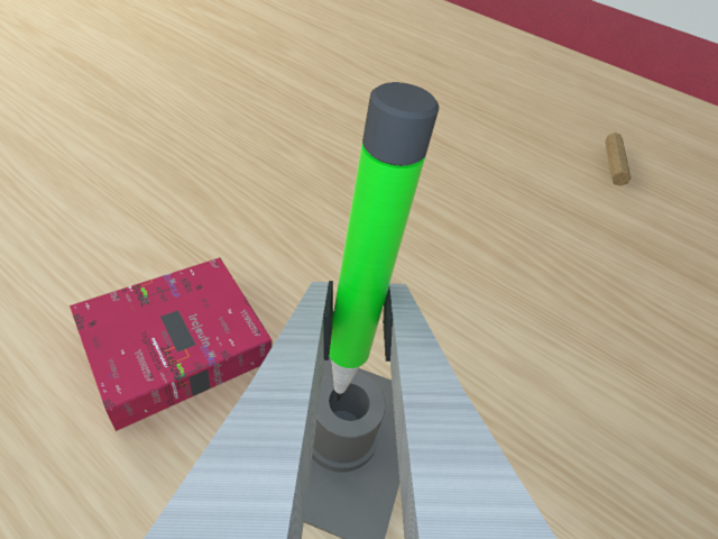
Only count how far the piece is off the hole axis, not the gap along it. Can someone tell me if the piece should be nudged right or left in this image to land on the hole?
It should be nudged right.
